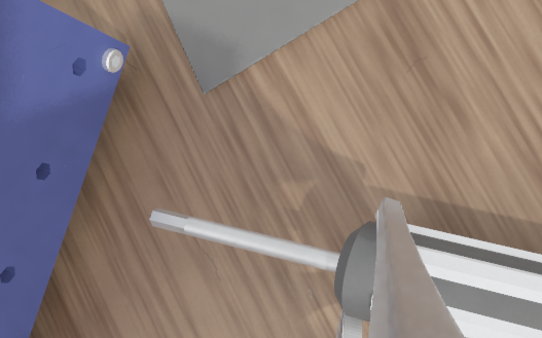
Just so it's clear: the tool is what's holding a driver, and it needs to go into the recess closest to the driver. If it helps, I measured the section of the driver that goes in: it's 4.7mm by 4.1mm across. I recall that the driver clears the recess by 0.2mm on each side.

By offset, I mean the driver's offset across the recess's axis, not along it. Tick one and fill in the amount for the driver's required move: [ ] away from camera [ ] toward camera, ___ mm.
Toward camera, 6 mm
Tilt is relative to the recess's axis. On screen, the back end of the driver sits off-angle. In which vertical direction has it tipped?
Up
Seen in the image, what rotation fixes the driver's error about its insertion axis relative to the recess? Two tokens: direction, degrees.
clockwise 21
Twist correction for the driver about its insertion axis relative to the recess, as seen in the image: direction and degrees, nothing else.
clockwise 21°
